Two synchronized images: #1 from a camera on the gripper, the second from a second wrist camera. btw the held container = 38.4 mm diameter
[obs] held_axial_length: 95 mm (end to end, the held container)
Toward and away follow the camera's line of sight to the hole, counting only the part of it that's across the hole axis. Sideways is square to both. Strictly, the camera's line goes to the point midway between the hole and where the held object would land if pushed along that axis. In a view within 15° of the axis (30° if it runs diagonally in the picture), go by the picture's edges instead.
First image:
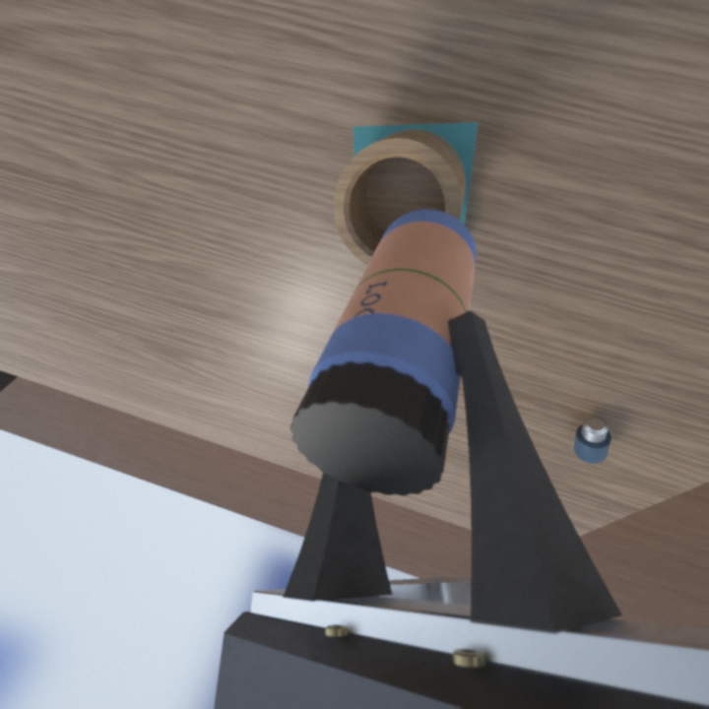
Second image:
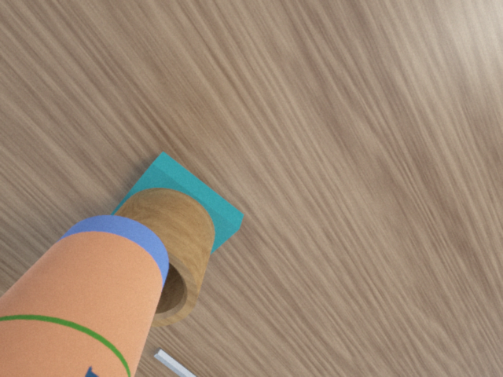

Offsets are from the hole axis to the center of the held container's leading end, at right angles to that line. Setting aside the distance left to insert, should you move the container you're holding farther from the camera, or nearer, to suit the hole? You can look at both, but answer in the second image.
Farther
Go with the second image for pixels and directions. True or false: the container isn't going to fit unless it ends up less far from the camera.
False
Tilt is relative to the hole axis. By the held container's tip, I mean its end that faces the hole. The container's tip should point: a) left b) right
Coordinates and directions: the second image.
b
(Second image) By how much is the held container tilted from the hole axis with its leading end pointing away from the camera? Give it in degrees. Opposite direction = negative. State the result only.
8
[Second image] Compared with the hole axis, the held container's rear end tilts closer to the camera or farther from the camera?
closer
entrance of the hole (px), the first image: (394, 212)
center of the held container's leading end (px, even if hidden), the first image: (426, 254)
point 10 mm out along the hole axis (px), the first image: (389, 219)
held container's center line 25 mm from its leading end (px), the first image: (416, 288)
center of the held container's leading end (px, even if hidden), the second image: (117, 257)
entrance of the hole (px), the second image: (136, 286)
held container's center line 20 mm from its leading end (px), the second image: (93, 297)
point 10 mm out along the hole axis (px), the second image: (125, 306)
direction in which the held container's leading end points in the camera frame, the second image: [-0.07, -0.38, 0.92]
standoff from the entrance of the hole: 5 mm
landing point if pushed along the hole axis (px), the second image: (124, 248)
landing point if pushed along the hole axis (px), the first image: (428, 249)
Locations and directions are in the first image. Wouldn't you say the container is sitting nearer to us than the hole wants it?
No
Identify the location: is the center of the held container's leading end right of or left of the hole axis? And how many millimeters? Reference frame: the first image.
19 mm right
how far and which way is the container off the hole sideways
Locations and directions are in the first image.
19 mm right
